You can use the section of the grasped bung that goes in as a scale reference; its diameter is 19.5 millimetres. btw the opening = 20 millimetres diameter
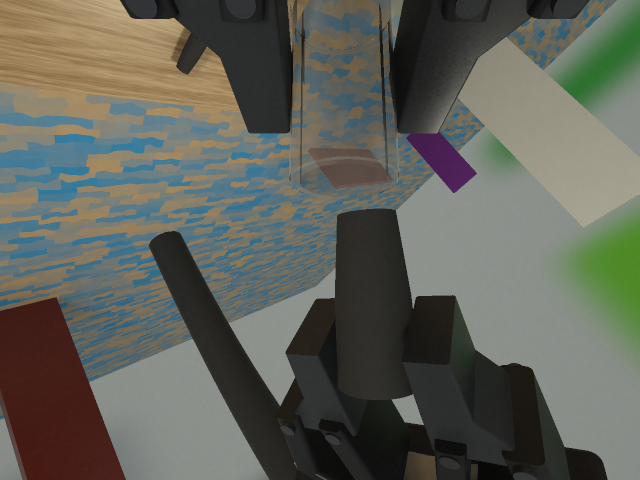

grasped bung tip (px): x=366, y=213
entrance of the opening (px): x=343, y=182
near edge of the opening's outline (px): x=341, y=163
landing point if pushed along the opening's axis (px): x=365, y=200
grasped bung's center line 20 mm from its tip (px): x=371, y=290
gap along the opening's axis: 3.6 mm
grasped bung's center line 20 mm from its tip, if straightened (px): x=368, y=290
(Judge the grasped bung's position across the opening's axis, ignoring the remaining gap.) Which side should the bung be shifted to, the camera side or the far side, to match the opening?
The camera side, 13.8 mm.
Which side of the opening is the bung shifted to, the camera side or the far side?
The far side, 13.8 mm.
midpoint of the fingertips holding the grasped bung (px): x=368, y=324
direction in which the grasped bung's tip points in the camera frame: [-0.06, -0.99, 0.08]
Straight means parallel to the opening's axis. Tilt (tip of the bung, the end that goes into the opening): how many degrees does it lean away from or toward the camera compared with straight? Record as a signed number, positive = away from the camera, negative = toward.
-8°
